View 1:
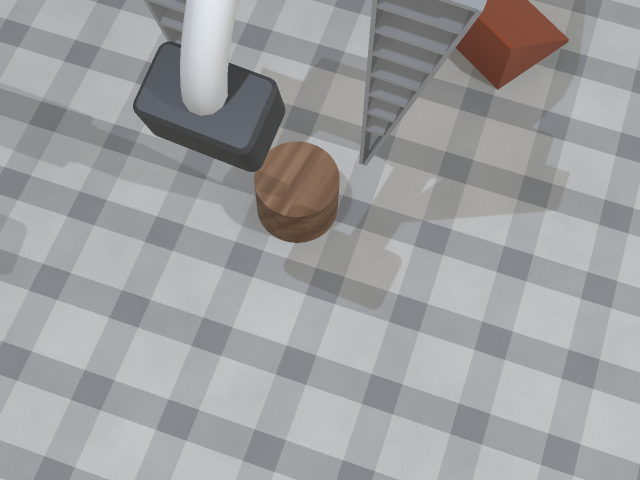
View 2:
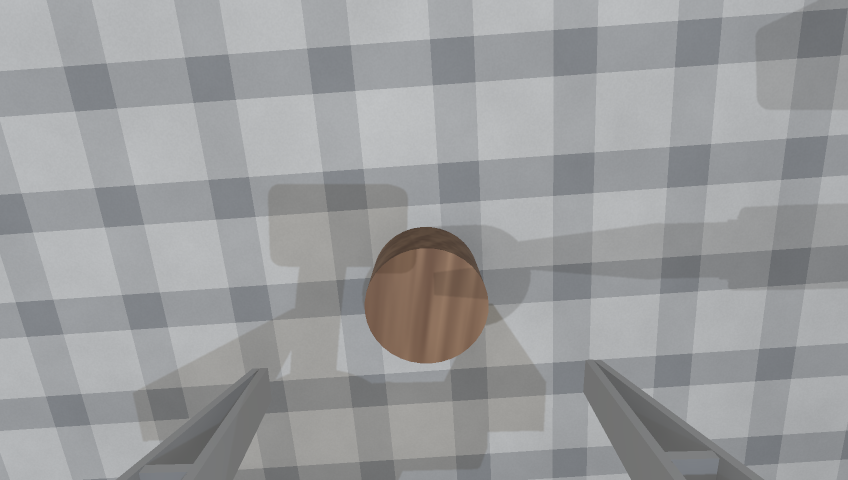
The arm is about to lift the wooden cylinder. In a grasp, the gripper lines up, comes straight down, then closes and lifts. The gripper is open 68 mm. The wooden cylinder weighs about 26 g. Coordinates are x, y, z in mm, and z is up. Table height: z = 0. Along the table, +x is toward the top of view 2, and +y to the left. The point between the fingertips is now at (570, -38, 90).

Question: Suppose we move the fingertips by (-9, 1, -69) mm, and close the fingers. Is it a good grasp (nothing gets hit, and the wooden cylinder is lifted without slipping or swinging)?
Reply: Yes.

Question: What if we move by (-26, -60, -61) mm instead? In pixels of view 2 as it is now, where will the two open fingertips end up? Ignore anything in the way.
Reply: (497, 351) and (687, 347)

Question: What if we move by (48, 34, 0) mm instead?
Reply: (66, 161) and (426, 152)

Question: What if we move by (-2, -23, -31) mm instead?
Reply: (385, 327) and (627, 321)

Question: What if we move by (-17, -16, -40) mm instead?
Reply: (368, 358) and (587, 353)

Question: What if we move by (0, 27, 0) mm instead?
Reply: (144, 384) and (459, 376)

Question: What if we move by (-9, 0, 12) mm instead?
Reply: (255, 459) and (600, 450)
